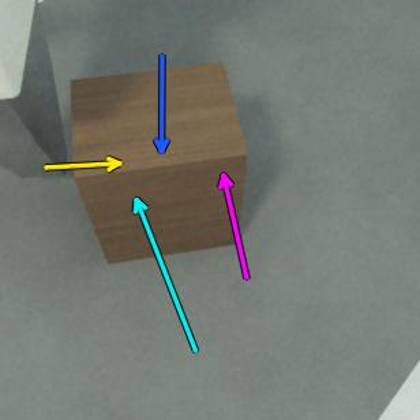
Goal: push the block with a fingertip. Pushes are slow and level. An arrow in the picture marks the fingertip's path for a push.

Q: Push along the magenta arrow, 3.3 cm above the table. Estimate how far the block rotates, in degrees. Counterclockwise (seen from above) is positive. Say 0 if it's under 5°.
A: 37
